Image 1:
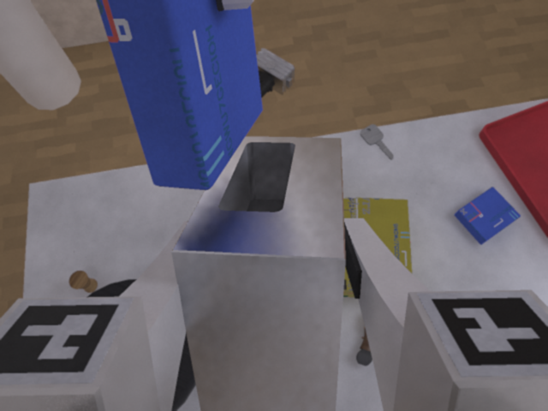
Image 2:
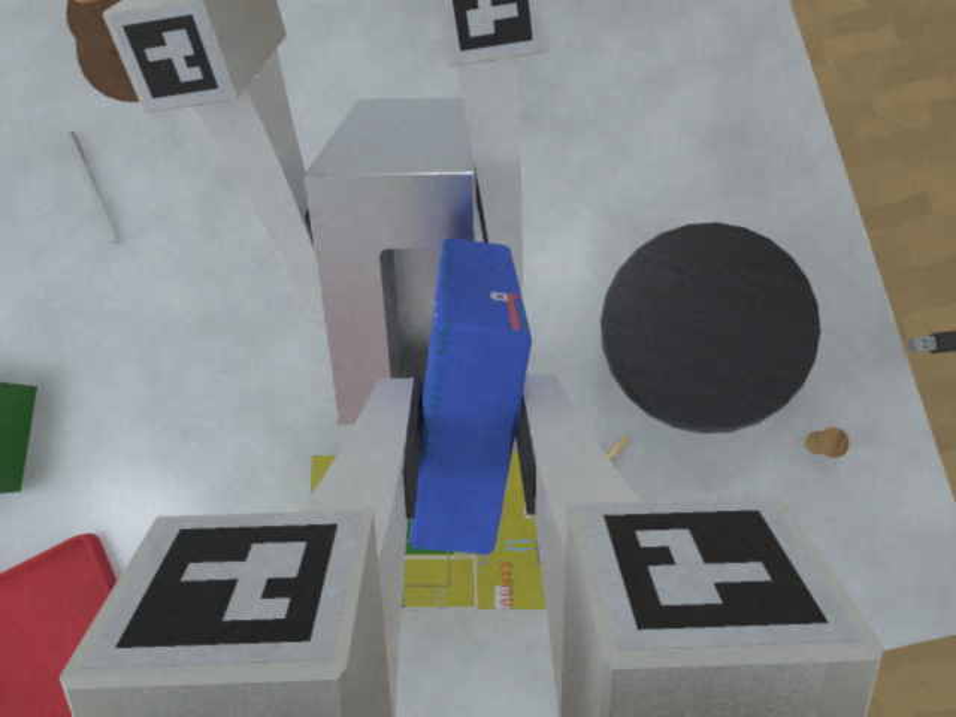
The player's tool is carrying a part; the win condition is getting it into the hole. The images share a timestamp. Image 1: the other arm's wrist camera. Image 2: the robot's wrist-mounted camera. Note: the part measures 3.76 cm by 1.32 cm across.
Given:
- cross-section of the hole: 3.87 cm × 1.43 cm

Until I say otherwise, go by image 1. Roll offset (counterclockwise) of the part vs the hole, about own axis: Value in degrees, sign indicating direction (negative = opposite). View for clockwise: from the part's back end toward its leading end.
-9

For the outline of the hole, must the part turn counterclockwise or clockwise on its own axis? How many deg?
Counterclockwise, 9°

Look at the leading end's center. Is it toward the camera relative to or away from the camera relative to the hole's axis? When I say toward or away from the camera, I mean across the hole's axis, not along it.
Toward

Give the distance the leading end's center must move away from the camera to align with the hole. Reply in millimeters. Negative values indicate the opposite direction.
2.9

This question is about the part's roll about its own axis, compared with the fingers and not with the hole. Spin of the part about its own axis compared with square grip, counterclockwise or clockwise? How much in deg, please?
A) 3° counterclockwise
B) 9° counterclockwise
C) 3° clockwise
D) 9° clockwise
D

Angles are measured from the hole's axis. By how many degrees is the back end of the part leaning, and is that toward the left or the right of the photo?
4°, toward the left.

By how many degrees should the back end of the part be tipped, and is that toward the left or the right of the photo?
4°, toward the right.

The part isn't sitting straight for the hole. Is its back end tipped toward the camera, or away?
Toward

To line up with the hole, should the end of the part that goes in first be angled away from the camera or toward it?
toward
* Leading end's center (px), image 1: (214, 144)
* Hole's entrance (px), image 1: (261, 171)
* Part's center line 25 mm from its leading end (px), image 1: (193, 34)
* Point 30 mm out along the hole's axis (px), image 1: (255, 47)
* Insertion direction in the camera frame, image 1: [0.03, 0.86, 0.51]
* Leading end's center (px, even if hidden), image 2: (464, 332)
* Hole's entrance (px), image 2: (420, 333)
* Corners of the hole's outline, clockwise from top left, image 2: (378, 248), (450, 247), (456, 408), (393, 409)
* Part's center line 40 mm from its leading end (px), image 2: (467, 432)
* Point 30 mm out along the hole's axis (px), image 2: (405, 414)
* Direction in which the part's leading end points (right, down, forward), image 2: [-0.03, -0.40, 0.91]
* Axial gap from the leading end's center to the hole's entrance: 9.3 mm
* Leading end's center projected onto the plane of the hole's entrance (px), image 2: (466, 311)
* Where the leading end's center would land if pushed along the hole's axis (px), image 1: (218, 179)
